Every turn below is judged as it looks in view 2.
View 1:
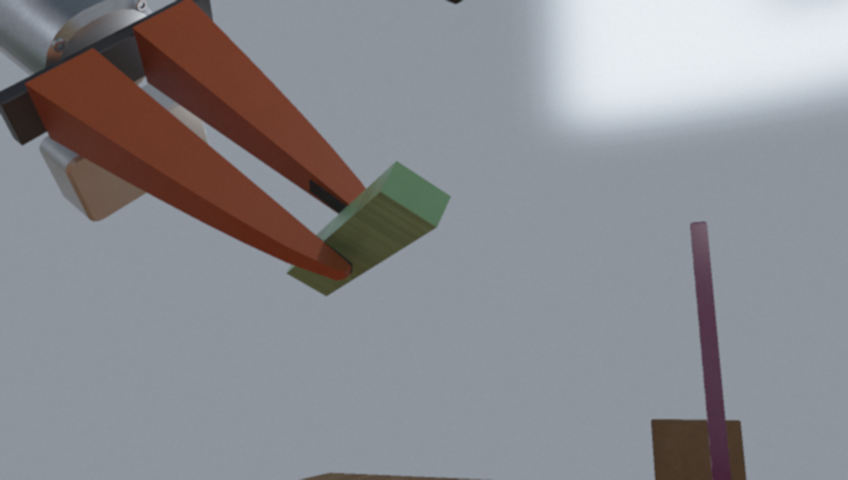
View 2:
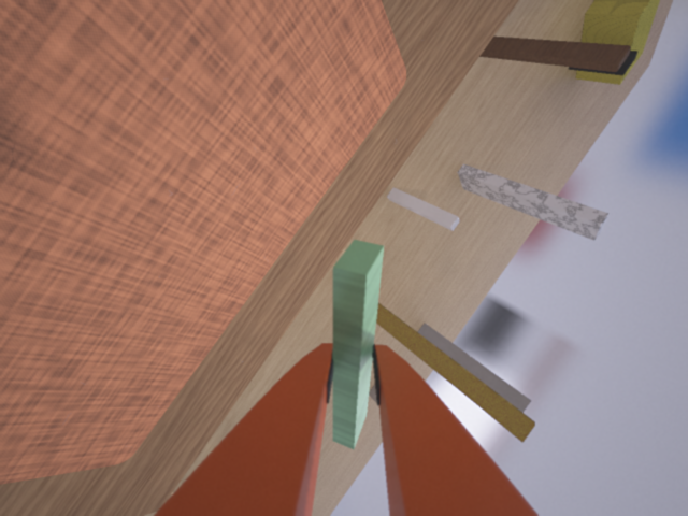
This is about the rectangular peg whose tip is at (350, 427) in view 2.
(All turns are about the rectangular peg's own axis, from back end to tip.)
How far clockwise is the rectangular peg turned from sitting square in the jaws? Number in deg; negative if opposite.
19.3
